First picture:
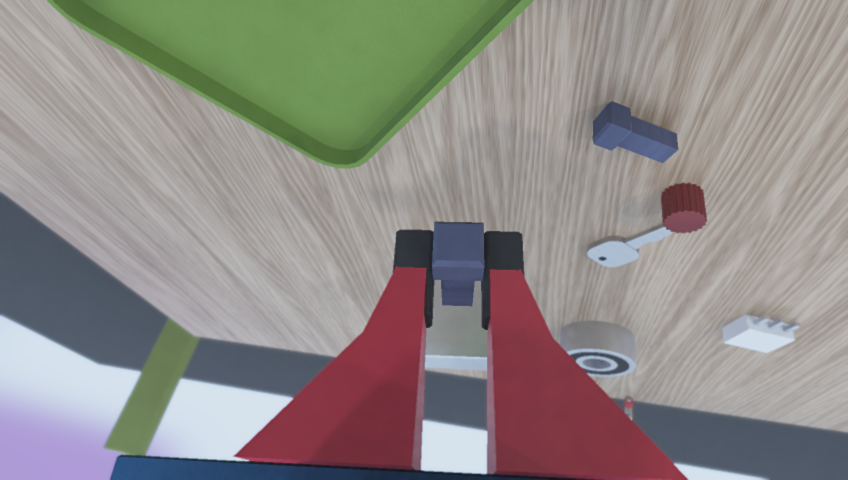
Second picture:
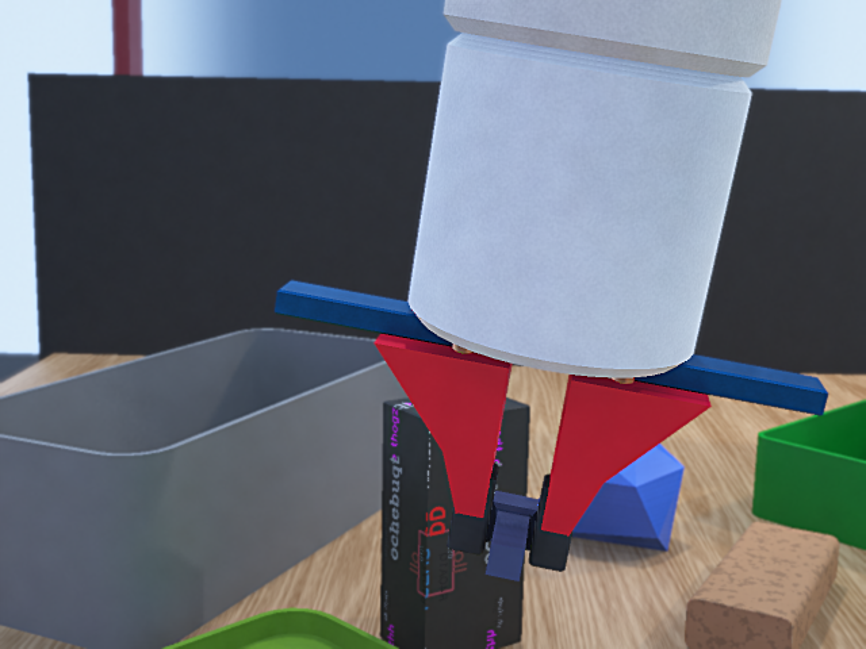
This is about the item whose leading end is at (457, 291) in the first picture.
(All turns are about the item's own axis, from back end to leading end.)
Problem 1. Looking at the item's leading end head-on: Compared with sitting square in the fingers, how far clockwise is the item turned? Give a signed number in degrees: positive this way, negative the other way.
0
